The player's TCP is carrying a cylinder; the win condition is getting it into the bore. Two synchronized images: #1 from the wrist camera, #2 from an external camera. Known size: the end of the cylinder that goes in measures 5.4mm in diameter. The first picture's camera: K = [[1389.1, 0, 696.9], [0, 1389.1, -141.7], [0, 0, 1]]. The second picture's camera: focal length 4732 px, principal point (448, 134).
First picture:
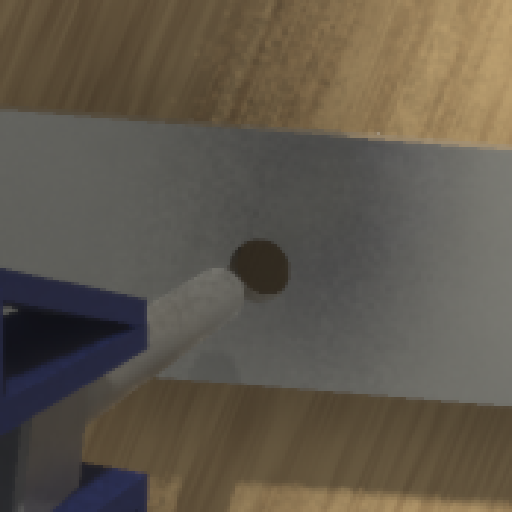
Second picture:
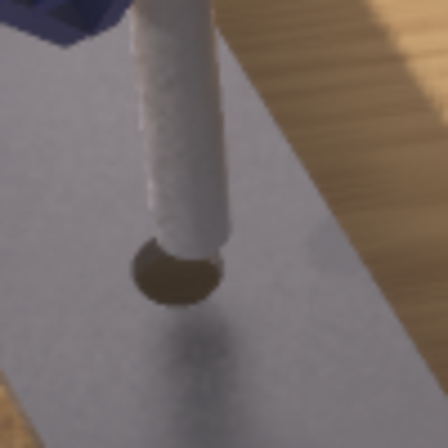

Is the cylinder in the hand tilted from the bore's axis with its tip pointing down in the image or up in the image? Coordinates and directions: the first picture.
Down
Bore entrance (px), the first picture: (259, 271)
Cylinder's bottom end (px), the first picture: (218, 294)
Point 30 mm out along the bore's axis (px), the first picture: (136, 373)
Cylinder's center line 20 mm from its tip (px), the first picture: (126, 356)
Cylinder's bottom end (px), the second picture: (193, 228)
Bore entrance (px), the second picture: (178, 268)
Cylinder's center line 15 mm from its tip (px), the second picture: (181, 105)
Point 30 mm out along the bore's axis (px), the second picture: (158, 5)
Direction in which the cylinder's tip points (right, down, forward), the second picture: [0.01, 0.55, 0.83]
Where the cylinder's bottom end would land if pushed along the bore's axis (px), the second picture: (197, 283)
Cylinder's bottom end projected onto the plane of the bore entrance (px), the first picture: (242, 276)
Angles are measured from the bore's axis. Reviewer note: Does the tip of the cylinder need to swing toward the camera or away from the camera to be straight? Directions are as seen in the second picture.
The tip needs to swing 2° toward the camera.
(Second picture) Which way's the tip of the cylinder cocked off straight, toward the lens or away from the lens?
Away
